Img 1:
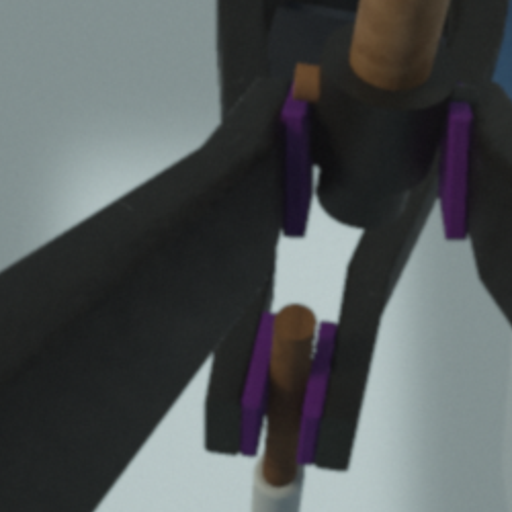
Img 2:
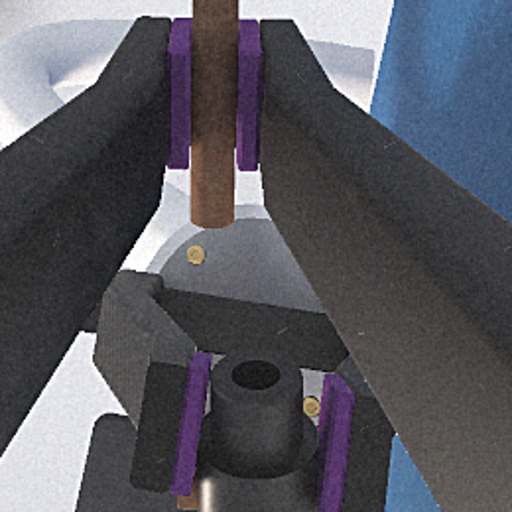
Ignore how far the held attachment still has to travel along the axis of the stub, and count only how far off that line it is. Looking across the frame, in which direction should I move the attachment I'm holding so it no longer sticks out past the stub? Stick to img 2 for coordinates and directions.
To the left.
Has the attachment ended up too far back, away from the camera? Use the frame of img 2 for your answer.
No
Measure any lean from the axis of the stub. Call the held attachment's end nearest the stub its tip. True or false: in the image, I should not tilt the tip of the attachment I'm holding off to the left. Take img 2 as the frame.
True
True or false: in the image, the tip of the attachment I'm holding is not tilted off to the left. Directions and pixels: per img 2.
False
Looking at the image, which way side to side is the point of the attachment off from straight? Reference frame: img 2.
Left
